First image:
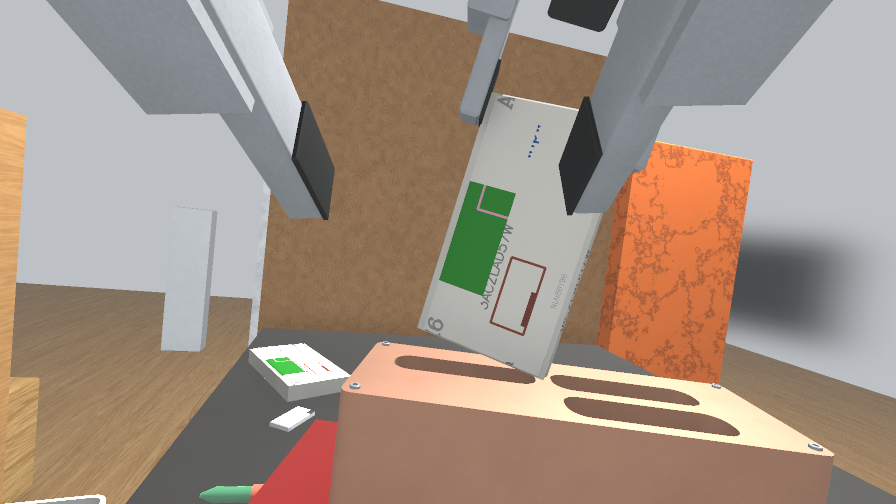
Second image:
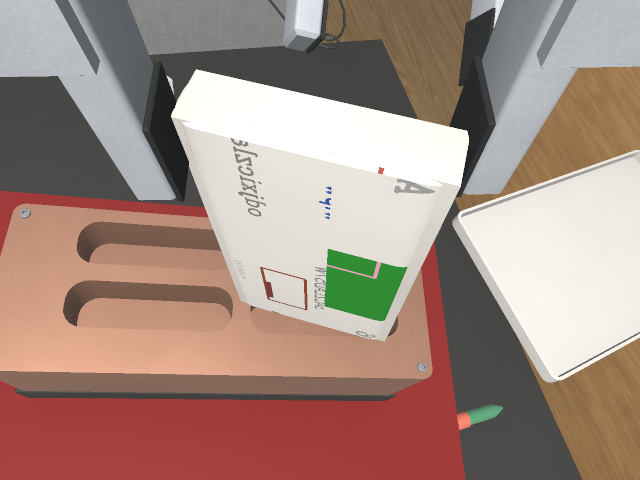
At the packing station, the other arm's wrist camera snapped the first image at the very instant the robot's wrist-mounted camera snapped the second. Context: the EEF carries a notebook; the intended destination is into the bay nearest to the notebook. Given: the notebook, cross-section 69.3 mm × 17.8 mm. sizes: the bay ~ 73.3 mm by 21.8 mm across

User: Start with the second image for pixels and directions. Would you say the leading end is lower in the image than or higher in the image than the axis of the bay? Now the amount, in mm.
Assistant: Higher, 0.3 mm
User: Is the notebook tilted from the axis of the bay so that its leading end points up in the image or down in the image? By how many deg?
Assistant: Down, 1°
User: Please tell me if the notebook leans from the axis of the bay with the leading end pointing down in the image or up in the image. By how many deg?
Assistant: Down, 1°
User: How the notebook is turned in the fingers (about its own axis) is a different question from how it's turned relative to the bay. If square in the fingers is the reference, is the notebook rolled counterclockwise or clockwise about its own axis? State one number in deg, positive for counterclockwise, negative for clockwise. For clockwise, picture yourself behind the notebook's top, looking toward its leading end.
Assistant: -17
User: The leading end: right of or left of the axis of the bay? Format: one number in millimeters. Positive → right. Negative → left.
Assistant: -7.6
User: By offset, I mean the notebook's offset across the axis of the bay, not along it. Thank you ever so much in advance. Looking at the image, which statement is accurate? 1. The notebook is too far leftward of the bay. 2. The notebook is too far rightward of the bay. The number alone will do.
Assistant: 1
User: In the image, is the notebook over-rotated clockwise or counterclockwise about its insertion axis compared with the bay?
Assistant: clockwise
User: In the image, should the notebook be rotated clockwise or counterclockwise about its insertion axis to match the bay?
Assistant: counterclockwise
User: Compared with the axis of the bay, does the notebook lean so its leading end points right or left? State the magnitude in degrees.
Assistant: Right, 11°
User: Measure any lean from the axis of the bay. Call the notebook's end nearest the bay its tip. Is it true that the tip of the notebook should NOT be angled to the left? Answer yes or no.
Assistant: no
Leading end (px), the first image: (481, 349)
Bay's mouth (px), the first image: (464, 368)
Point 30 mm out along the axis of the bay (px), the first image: (471, 312)
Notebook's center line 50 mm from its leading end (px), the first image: (511, 258)
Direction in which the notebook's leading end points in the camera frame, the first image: [-0.30, 0.95, 0.08]
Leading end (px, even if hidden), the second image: (315, 305)
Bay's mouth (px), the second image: (326, 313)
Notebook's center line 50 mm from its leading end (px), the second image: (315, 260)
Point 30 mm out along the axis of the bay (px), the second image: (340, 293)
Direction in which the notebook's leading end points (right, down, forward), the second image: [-0.01, 0.45, 0.89]
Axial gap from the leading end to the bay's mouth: 11.2 mm
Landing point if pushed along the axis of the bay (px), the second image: (310, 312)
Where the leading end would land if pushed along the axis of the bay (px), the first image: (479, 371)
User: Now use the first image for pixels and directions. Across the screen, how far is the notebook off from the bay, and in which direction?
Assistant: 7.7 mm to the right
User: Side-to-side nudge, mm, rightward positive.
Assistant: -7.7 mm
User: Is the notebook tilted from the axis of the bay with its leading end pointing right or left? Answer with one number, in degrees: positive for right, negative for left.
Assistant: -11
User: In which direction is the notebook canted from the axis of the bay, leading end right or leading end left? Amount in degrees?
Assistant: Left, 11°
